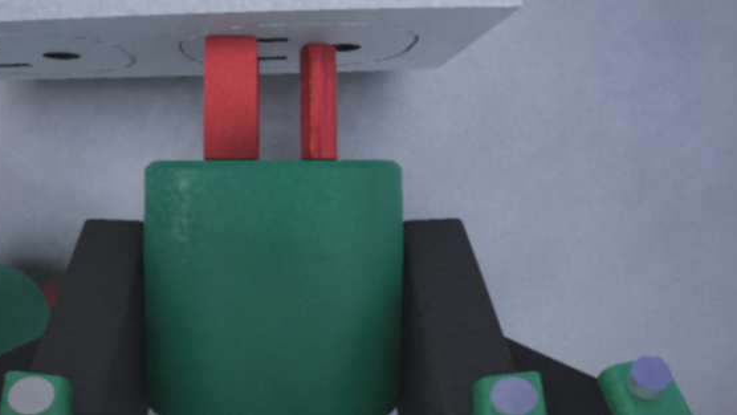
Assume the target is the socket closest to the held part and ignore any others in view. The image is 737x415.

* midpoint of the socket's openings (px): (298, 49)
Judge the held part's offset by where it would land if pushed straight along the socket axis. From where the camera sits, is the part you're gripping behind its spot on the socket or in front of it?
In front
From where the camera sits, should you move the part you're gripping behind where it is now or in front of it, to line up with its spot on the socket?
Behind
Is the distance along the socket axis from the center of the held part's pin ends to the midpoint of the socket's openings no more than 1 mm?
yes
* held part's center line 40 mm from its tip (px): (273, 350)
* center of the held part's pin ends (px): (273, 46)
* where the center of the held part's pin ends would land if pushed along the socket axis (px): (273, 43)
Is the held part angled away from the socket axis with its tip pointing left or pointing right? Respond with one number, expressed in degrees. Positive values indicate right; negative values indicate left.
1
